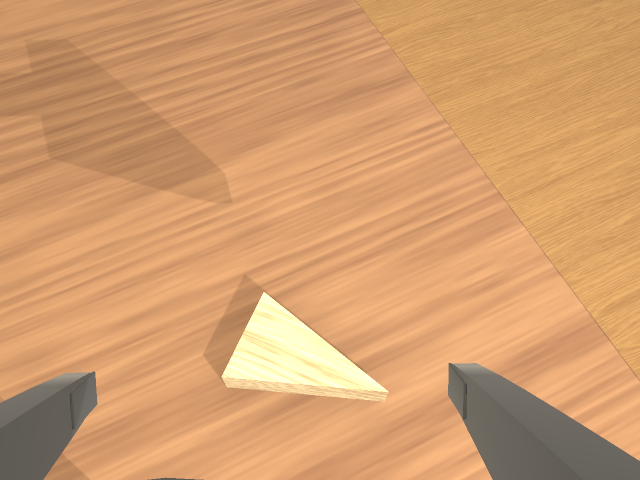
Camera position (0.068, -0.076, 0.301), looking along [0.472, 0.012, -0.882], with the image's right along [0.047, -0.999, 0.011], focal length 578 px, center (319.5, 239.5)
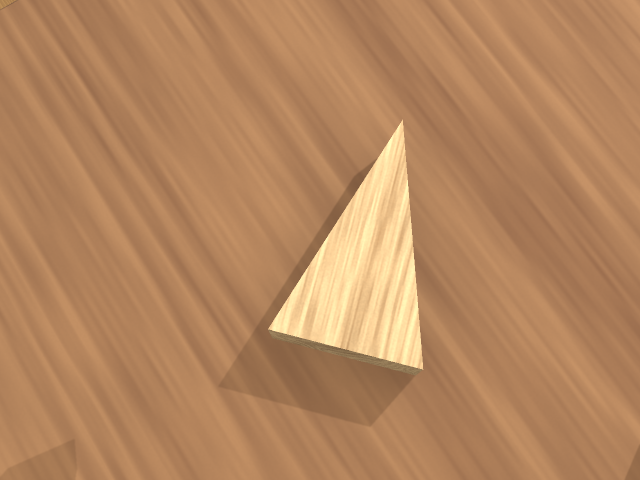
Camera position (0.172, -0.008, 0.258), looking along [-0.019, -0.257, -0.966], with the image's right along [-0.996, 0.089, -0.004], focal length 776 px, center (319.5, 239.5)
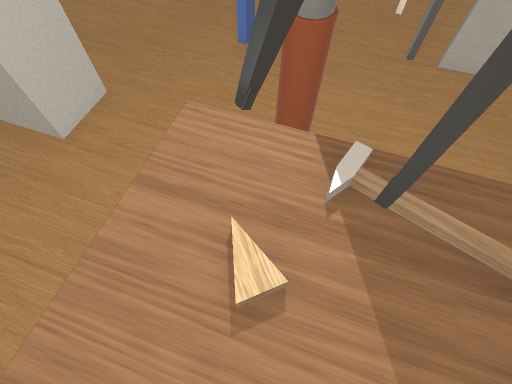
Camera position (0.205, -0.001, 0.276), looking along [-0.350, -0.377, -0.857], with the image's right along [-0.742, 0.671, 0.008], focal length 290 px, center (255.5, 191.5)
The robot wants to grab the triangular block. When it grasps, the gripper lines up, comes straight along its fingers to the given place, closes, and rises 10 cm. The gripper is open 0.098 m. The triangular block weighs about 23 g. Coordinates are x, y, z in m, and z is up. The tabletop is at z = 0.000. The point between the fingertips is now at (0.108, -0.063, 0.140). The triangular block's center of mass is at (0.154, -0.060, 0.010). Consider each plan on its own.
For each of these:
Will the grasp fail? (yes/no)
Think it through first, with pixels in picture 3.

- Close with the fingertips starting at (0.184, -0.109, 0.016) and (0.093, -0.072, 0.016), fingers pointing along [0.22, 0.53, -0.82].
Open fingertips: (192, 248) and (288, 216)
Their height above the table: 0.016 m
Way in: clear.
The fingers overlap it by 0.008 m from their tips.
Width at the pads: 0.012 m
Once gripped, the pads press on it about 15° from head-on.
Weight: about 23 g
Center of mass: (251, 267)
The pads can hold that.
Answer: no

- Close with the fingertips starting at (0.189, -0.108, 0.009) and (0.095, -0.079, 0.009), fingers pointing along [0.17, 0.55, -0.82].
Open fingertips: (190, 255) and (282, 216)
Their height above the table: 0.009 m
Way in: clear.
The fingers overlap it by 0.016 m from their tips.
Width at the pads: 0.012 m
Once gripped, the pads press on it about 15° from head-on.
Weight: about 23 g
Center of mass: (251, 267)
The pads can hold that.
Answer: no

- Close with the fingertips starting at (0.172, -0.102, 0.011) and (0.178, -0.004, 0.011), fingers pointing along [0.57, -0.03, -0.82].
Open fingertips: (208, 248) and (275, 337)
Their height above the table: 0.011 m
Way in: clear.
The fingers overlap it by 0.015 m from their tips.
They meet a corner or a slope.
That's too steep for friction to hold.
Answer: yes
